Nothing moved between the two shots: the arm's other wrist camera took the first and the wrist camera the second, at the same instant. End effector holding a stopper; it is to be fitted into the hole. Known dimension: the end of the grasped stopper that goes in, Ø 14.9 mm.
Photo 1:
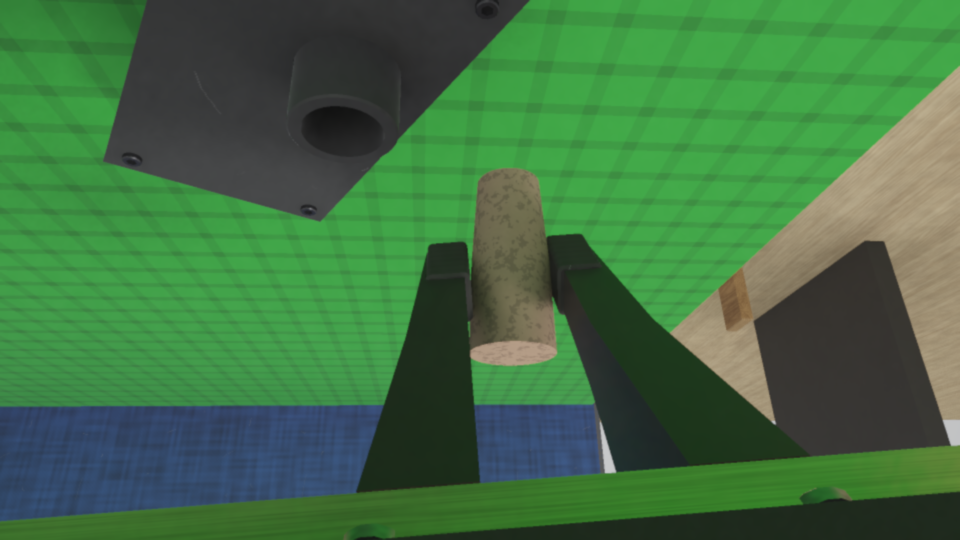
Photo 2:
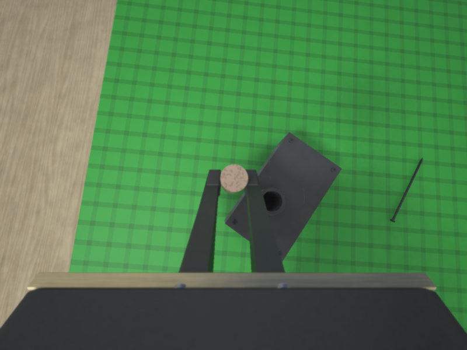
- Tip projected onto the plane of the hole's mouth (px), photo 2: (230, 185)
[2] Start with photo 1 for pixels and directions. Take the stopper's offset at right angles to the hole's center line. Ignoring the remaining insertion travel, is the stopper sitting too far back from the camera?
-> Yes.
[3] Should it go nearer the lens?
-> Yes
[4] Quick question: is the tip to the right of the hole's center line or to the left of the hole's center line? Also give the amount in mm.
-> Right, 32 mm
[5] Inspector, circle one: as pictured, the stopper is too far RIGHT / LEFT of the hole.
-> Right
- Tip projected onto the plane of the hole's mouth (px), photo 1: (507, 165)
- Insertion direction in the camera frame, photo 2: [-0.05, 0.13, 0.99]
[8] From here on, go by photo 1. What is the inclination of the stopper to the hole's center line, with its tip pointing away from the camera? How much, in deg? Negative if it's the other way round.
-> -1
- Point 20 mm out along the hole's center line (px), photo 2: (279, 200)
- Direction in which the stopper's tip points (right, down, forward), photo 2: [-0.07, 0.15, 0.99]
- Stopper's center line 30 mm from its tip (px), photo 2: (233, 179)
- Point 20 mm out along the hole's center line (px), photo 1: (335, 226)
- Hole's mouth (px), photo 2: (272, 201)
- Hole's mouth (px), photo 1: (343, 132)
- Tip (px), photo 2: (230, 184)
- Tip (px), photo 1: (508, 184)
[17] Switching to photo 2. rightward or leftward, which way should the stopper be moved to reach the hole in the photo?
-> rightward
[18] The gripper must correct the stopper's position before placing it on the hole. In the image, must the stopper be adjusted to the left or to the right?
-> To the right
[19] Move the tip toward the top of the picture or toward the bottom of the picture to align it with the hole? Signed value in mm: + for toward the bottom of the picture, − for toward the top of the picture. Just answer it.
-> 12
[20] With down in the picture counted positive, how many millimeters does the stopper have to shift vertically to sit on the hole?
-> 12 mm
